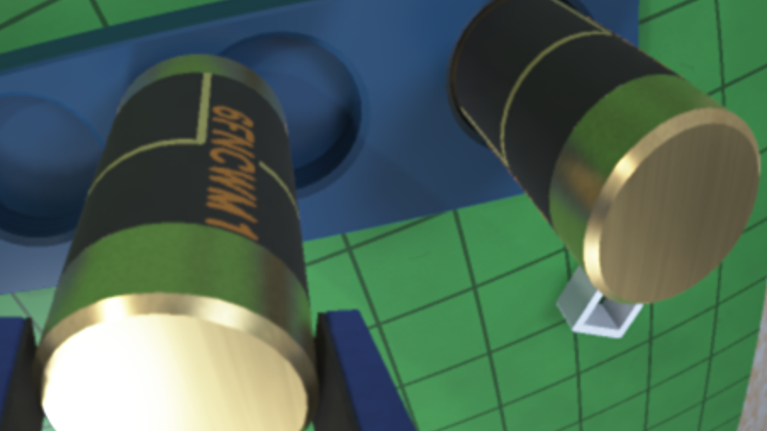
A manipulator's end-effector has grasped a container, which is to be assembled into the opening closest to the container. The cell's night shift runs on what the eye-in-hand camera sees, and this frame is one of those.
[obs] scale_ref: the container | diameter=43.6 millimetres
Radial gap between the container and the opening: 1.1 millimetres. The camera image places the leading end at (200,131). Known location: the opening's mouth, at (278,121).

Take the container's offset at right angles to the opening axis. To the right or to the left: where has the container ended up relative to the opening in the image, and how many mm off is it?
To the left, 20 mm
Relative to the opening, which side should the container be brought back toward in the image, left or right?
Right
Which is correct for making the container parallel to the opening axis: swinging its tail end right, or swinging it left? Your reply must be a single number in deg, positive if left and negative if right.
-3
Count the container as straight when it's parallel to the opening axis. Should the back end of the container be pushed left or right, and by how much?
Right, 3°
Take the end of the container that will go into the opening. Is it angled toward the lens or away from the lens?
Toward the lens
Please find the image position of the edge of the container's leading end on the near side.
(188,59)
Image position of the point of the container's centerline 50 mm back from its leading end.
(188,251)
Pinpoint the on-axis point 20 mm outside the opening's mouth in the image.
(287,156)
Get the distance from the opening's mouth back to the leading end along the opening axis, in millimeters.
6 mm
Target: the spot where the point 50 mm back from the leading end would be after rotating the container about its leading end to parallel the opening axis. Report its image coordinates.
(201,244)
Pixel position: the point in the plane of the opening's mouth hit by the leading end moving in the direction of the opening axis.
(200,121)
